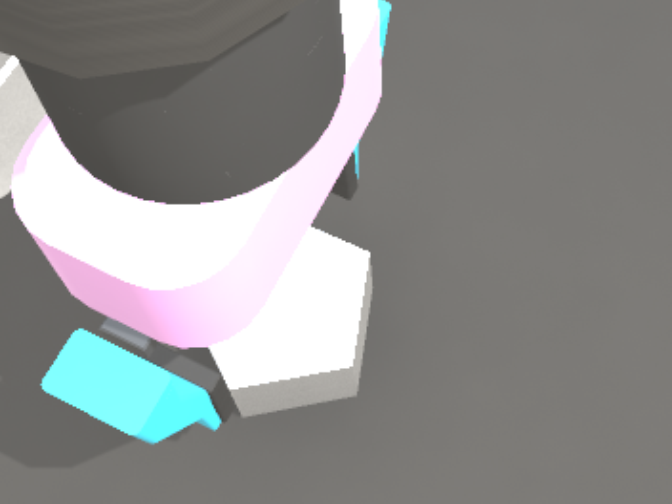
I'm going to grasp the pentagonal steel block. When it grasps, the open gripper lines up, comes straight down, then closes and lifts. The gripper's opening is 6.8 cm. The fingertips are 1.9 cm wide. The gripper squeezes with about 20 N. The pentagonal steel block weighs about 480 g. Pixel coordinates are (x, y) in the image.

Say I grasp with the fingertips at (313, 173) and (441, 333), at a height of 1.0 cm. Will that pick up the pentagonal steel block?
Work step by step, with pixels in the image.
Way in: clear.
The fingers overlap it by 1.9 cm from their tips.
They meet a corner or a slope.
That's too steep for friction to hold.
Answer: No.
